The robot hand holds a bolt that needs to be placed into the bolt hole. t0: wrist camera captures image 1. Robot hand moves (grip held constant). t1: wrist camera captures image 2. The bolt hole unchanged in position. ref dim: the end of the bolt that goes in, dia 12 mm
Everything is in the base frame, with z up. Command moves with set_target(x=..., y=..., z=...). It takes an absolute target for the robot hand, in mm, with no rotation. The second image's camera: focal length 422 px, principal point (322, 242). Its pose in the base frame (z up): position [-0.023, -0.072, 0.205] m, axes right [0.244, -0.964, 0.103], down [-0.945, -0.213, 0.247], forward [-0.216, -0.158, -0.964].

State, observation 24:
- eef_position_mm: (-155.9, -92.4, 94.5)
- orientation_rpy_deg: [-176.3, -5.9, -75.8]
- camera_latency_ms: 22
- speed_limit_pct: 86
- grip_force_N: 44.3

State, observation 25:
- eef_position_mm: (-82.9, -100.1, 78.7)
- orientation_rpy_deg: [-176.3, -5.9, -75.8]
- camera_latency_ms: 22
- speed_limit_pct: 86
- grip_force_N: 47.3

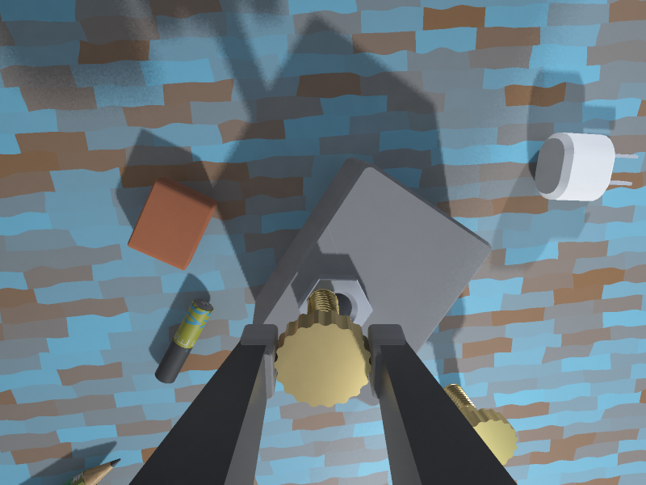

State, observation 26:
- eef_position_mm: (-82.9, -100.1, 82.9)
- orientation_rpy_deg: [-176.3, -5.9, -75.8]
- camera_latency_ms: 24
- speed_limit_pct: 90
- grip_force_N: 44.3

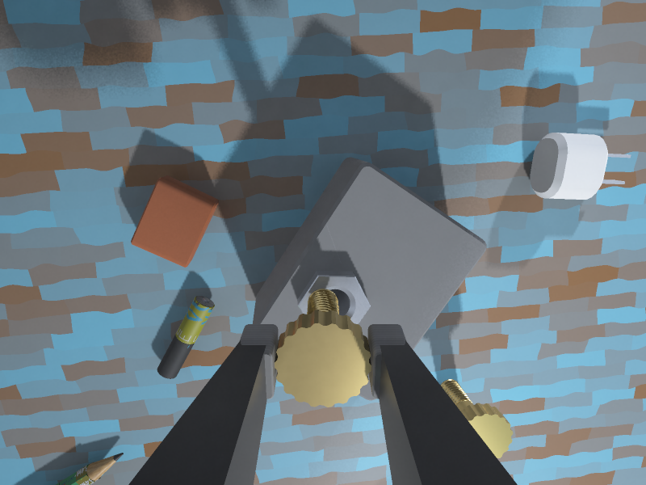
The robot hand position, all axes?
(-82.9, -100.1, 82.9)
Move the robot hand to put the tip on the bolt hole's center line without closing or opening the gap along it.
set_target(x=-85.7, y=-106.3, z=82.9)
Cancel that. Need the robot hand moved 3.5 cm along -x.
set_target(x=-117.9, y=-100.1, z=82.9)
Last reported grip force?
44.3 N
